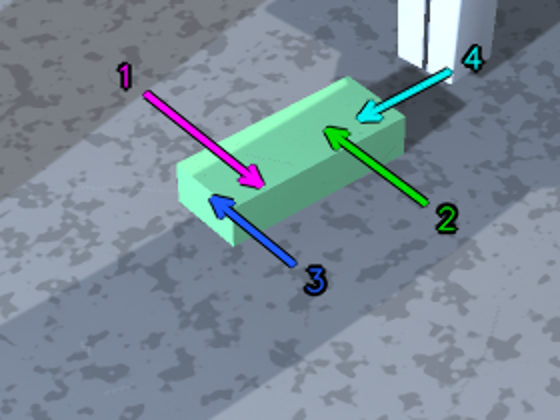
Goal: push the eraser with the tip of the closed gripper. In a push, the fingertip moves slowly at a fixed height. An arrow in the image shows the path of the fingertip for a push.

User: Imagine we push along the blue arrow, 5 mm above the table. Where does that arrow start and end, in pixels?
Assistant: From [292, 263] to [214, 199]

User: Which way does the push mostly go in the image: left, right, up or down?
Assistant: left

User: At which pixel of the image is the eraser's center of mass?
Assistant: [292, 158]

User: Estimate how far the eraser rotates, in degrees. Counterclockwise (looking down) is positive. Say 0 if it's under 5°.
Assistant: -35
